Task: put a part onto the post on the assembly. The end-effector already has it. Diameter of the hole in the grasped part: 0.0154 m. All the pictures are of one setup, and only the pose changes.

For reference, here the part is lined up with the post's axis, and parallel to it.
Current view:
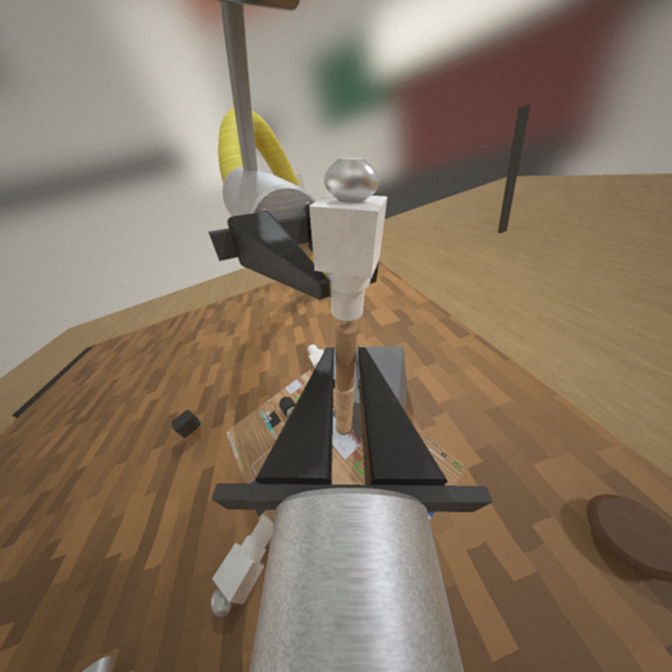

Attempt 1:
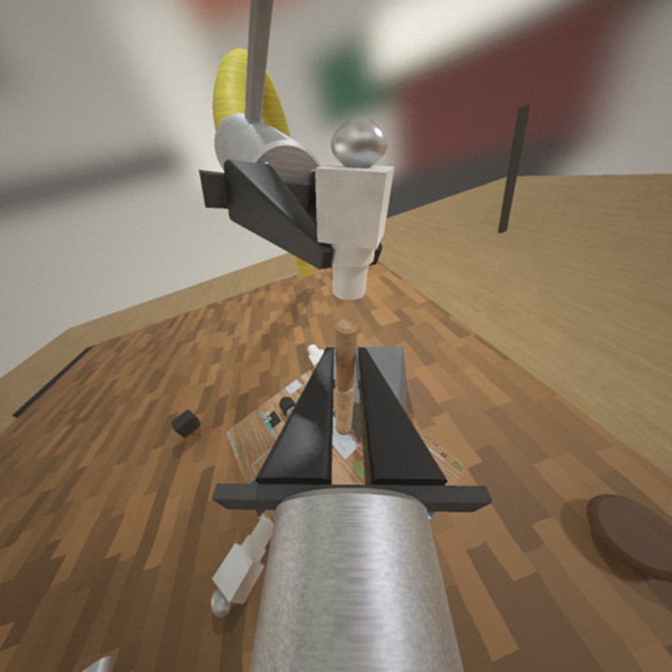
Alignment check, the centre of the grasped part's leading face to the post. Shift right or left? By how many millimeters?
1 mm left
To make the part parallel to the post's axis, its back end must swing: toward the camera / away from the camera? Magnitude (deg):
2° toward
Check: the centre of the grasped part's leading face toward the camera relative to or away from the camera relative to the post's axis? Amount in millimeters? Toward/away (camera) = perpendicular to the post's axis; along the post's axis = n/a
5 mm away
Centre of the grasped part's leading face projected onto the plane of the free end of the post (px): (347, 319)
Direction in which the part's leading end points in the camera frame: [-0.02, 0.75, 0.66]

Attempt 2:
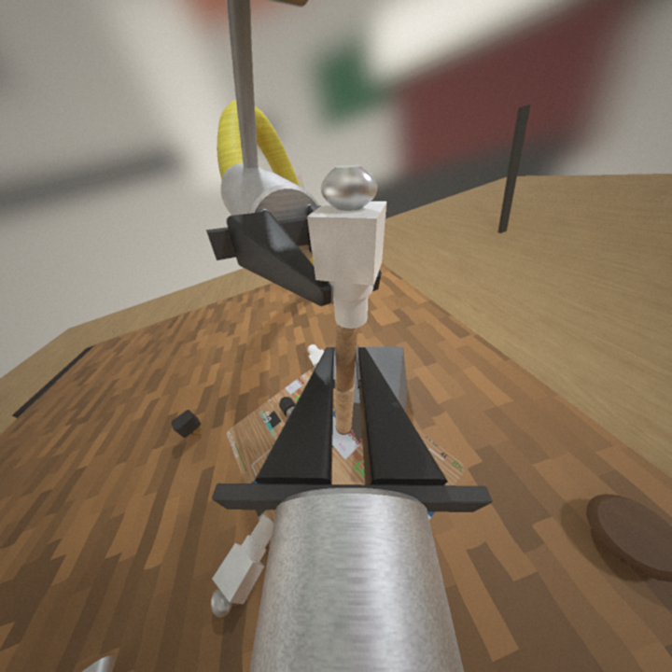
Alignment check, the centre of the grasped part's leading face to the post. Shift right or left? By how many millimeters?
3 mm left
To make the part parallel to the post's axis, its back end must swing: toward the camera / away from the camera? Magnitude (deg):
0°
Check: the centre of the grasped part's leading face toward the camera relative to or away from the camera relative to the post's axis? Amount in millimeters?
4 mm toward
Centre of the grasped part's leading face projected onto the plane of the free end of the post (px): (350, 328)
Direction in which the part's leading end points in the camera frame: [0.06, 0.73, 0.68]
